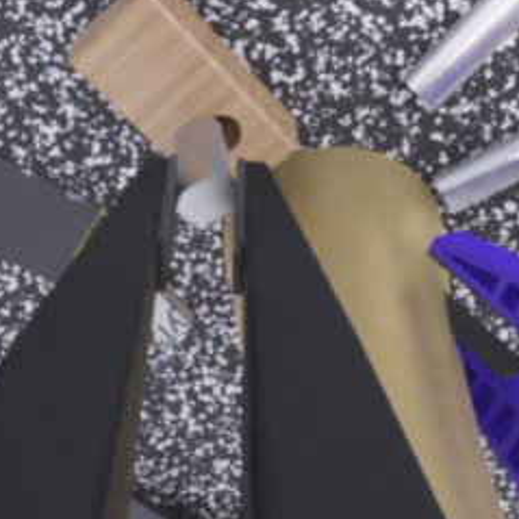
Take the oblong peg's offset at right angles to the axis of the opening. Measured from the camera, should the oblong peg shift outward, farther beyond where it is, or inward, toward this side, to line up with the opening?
Outward

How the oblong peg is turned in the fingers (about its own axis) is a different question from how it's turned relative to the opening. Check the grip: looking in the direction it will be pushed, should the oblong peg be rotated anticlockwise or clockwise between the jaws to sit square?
It should be rotated clockwise between the jaws.

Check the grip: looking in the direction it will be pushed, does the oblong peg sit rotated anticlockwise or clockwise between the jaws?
It sits rotated anticlockwise between the jaws.

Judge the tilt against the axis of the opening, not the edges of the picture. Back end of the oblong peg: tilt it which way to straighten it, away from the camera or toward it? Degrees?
Away from the camera, 6°

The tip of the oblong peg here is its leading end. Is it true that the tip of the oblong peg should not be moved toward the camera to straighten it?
No

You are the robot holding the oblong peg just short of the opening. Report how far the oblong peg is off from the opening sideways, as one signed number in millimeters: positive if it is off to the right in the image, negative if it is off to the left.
-4.7 mm

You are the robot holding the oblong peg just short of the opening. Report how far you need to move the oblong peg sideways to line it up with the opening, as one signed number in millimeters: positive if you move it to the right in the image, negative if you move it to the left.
+4.7 mm

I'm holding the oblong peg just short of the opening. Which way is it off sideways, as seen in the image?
Left.

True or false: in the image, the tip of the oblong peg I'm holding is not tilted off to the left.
False

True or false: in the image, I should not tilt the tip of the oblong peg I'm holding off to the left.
True

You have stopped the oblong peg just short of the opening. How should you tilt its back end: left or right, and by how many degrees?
Left, 6°

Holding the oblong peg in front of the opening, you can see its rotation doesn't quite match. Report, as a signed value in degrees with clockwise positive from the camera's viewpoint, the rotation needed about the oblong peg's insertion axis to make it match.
-13 degrees

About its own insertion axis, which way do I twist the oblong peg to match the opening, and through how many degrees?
Counterclockwise, through 13 degrees.
